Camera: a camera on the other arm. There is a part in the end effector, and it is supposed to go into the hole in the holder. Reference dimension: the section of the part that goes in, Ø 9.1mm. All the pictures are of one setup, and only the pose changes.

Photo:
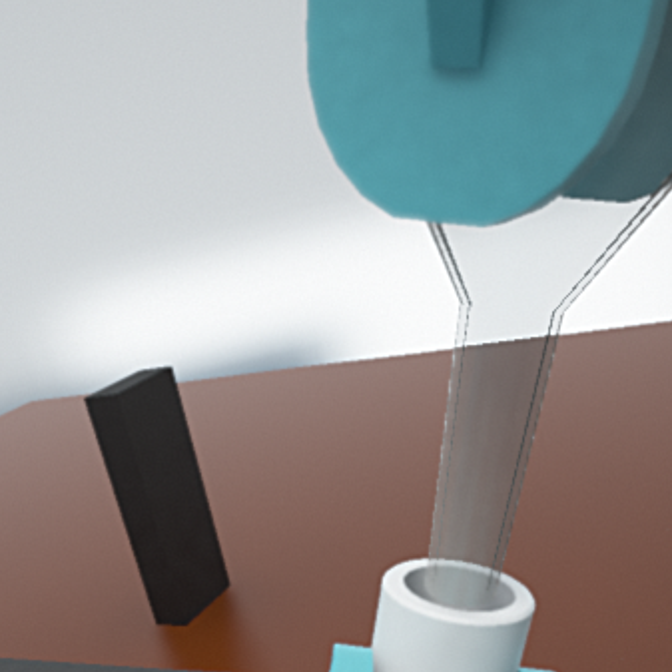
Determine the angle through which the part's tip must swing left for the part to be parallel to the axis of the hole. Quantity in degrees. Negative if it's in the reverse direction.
2
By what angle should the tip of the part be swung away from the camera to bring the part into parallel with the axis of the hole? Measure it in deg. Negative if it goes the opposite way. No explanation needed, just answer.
-2
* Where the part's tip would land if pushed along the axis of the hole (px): (457, 600)
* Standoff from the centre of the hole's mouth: 1 mm

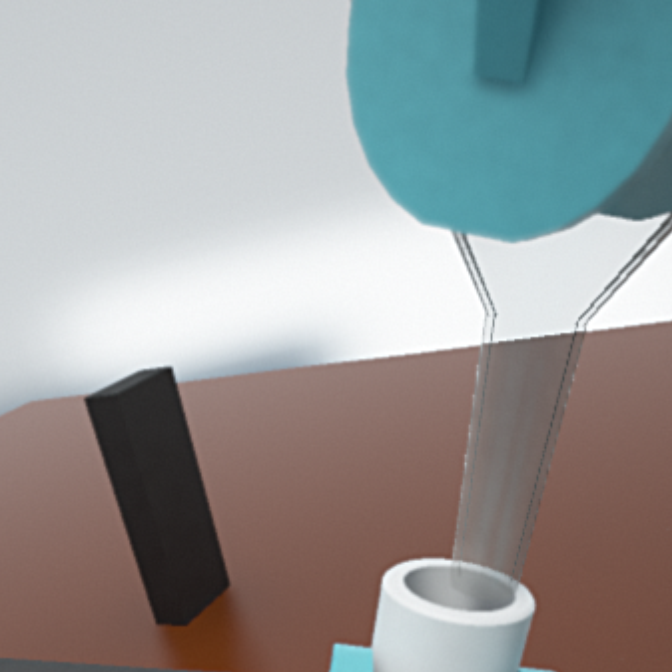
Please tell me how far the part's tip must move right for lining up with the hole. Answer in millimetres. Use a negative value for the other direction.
-2
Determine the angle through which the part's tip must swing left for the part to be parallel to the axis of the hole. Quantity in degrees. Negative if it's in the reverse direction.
2
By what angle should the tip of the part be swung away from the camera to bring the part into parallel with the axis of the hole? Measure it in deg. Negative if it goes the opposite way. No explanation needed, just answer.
-7
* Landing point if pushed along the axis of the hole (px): (482, 588)
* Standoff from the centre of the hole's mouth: 1 mm

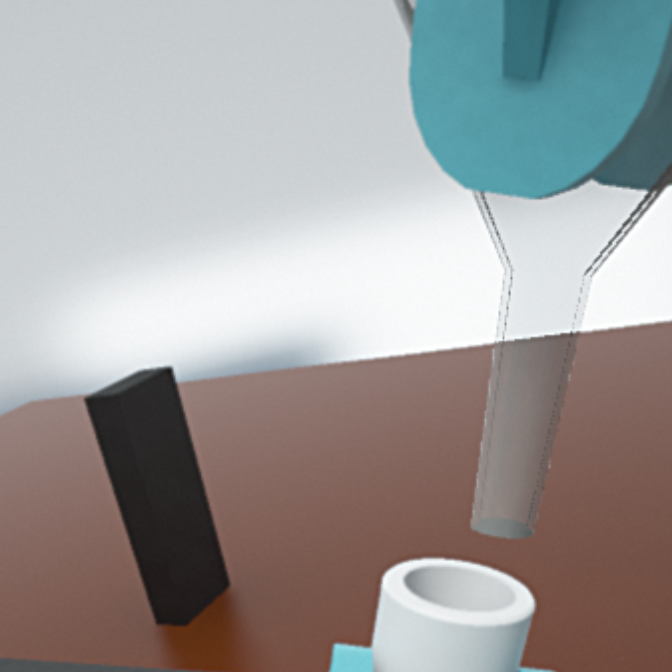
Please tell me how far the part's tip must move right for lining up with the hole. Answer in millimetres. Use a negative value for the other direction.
-3
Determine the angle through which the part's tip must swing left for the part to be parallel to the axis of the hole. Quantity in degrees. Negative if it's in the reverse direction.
3
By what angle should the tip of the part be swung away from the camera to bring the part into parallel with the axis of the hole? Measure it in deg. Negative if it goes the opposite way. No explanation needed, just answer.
6
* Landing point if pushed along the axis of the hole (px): (497, 551)
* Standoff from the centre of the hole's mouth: 3 mm

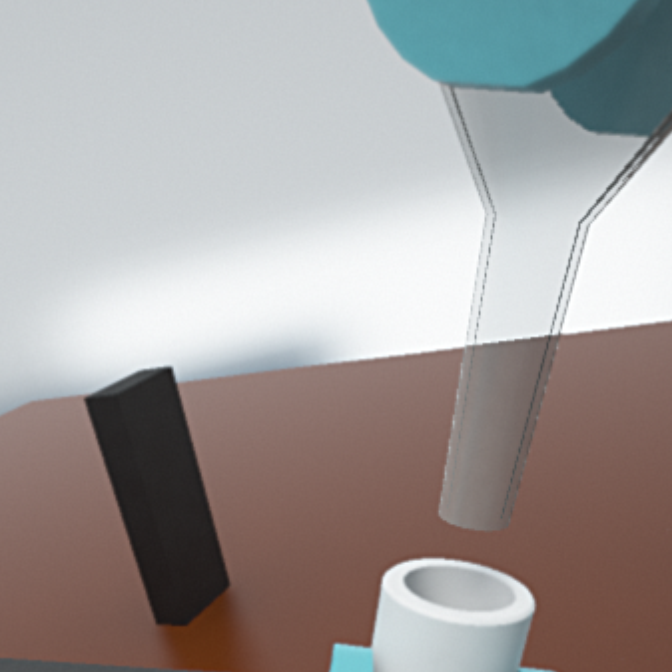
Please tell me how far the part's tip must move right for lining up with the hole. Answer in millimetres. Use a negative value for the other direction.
0
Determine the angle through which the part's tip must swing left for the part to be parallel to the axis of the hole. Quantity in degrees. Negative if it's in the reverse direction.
0
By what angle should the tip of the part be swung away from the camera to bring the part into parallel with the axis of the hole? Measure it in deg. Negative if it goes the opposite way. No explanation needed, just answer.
0
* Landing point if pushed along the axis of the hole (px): (459, 587)
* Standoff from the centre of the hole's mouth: 8 mm

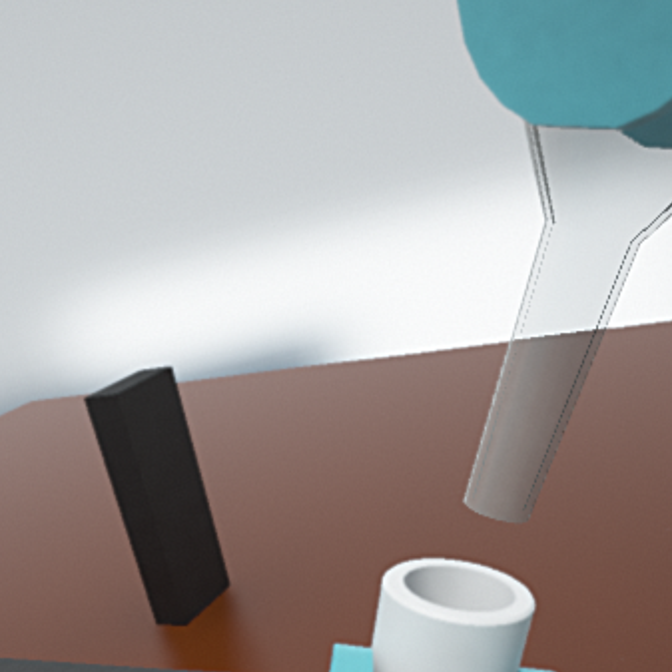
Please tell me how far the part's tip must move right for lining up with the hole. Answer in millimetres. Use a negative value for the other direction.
-2
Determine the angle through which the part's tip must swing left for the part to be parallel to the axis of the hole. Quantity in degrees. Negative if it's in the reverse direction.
-6
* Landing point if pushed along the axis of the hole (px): (482, 571)
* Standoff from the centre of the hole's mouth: 7 mm
